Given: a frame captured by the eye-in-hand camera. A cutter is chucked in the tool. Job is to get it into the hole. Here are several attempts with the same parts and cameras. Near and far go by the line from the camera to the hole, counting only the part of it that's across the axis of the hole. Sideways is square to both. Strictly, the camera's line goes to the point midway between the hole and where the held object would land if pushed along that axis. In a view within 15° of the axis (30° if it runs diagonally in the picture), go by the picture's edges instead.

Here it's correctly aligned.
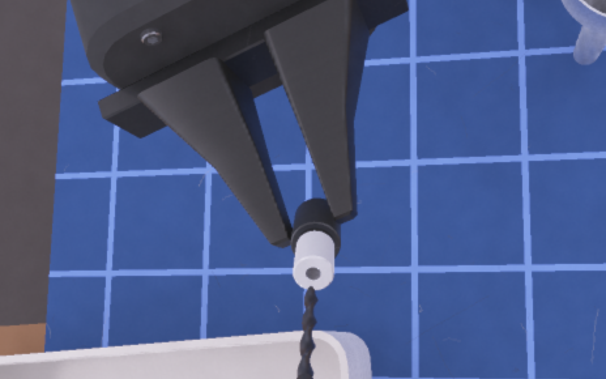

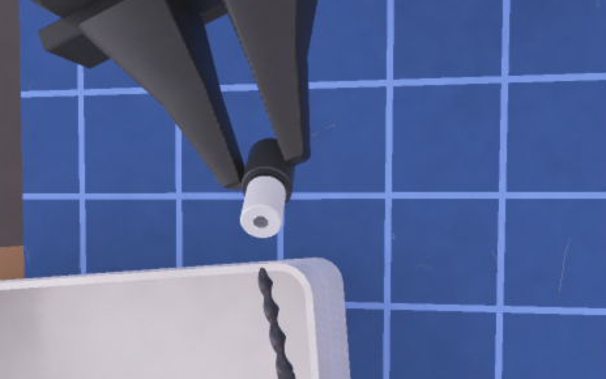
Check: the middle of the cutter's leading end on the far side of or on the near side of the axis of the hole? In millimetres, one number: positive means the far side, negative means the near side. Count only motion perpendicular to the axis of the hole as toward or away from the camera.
2
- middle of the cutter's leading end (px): [263, 272]
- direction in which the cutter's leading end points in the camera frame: [-0.26, -0.64, 0.73]
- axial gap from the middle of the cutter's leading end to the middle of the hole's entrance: 15 mm

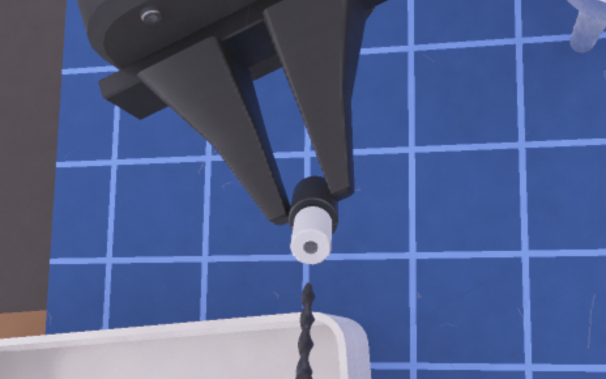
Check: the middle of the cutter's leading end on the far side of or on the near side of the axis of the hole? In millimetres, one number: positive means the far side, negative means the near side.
3
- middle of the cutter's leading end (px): [309, 288]
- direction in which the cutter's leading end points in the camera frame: [-0.03, -0.54, 0.84]
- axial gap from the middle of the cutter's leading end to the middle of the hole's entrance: 12 mm

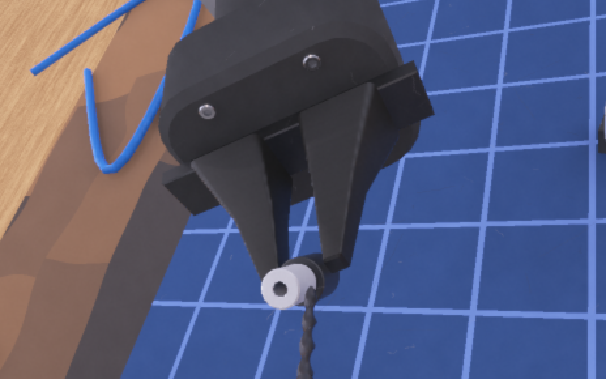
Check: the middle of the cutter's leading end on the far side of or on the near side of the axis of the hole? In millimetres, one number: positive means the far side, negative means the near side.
-8
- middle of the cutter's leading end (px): [312, 291]
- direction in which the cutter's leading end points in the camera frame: [-0.02, -0.52, 0.85]
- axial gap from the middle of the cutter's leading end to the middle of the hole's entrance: 3 mm

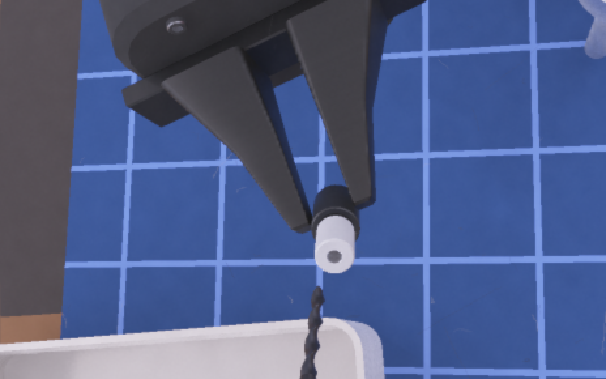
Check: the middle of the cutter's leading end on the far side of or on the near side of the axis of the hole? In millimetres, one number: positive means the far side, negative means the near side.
2
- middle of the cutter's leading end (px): [319, 291]
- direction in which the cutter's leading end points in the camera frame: [0.02, -0.52, 0.85]
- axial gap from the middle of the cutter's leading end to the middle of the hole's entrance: 12 mm

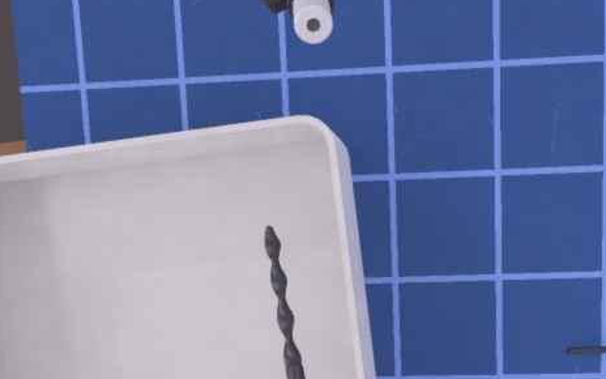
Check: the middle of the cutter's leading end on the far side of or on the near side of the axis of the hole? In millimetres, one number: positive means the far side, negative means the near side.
16
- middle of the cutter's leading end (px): [269, 229]
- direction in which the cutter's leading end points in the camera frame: [-0.21, -0.87, 0.44]
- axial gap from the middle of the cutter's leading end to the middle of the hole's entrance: 57 mm

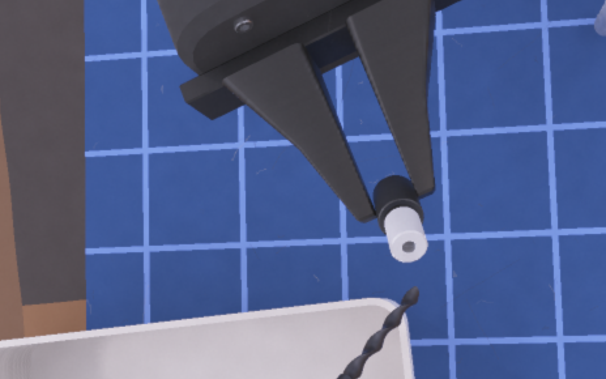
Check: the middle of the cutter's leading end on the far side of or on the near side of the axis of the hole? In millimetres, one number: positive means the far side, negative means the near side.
-6
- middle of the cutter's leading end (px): [416, 292]
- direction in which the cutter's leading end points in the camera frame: [0.51, -0.52, 0.69]
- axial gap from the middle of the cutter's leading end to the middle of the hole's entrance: 25 mm

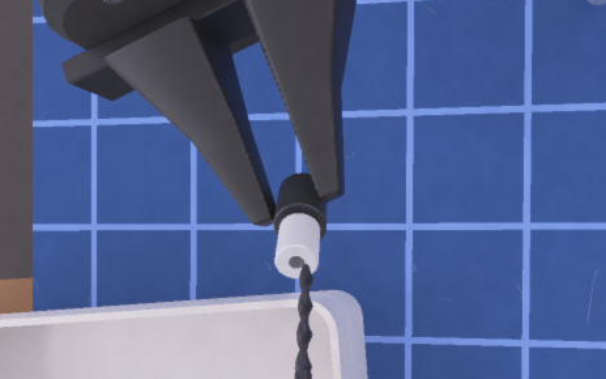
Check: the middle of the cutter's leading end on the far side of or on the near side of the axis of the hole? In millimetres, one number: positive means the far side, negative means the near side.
-1
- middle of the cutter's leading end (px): [306, 268]
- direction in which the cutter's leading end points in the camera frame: [-0.04, -0.66, 0.75]
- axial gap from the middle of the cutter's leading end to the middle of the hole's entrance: 2 mm
